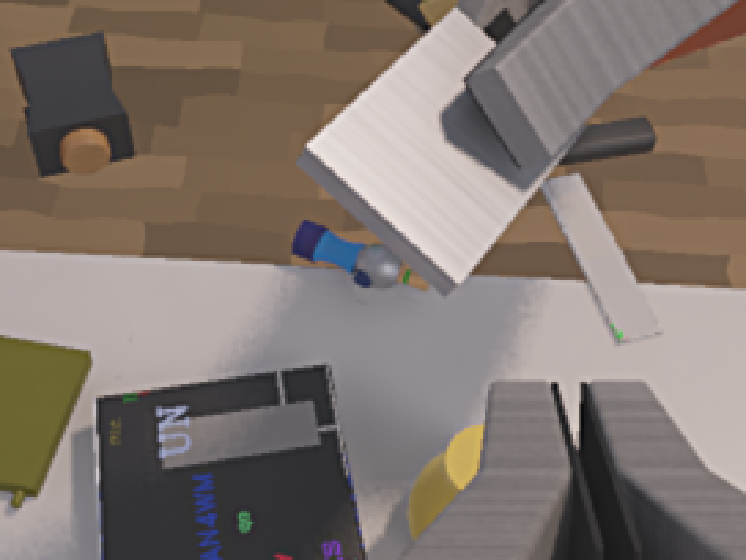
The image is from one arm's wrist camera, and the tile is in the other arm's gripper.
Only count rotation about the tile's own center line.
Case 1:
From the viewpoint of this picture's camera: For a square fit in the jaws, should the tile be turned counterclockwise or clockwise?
clockwise

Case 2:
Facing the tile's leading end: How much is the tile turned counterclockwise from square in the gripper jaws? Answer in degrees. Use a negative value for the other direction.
21.3
